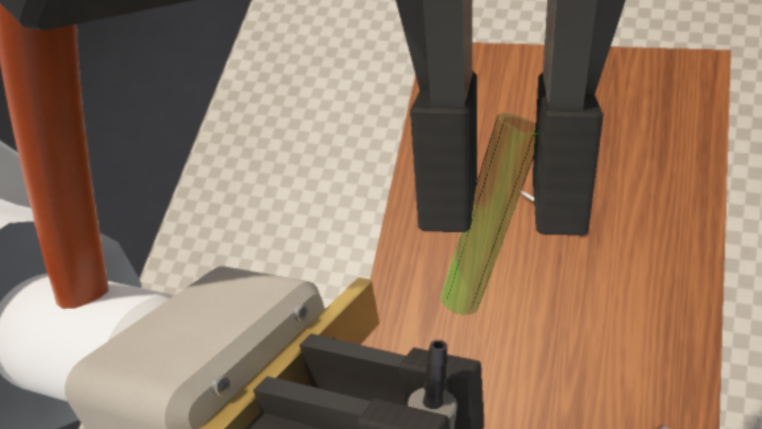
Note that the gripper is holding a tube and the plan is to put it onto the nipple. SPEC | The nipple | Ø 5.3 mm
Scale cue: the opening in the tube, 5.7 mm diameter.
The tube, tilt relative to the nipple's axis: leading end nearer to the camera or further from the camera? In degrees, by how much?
1° further
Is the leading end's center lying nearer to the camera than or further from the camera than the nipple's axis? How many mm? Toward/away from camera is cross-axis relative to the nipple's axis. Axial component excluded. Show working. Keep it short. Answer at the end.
Leading end at (459, 303), nipple at (438, 345)
Gap along the axis ≈ 16.0 mm
Pushed straight on, it lands at (452, 359)
Its miss has a component of 12.9 px nearer to the camera
Scale that way ≈ 2.74 px/mm
Offset = 12.9 / 2.74 = 4.7 mm
Answer: 4.7 mm nearer
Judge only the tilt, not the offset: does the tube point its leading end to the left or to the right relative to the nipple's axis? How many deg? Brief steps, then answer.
Leading end at (459, 303)
30 mm back along its center line: (502, 175)
If it were straight, that would be at (475, 168)
The difference has a component of 27.5 px to the right
At about 5.47 px/mm, that's 27.5 / 5.47 = 5.0 mm
Its back end leans asin(5.0 / 30) = 10° that way, so its leading end points to the left
Answer: 10° left
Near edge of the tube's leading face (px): (458, 314)
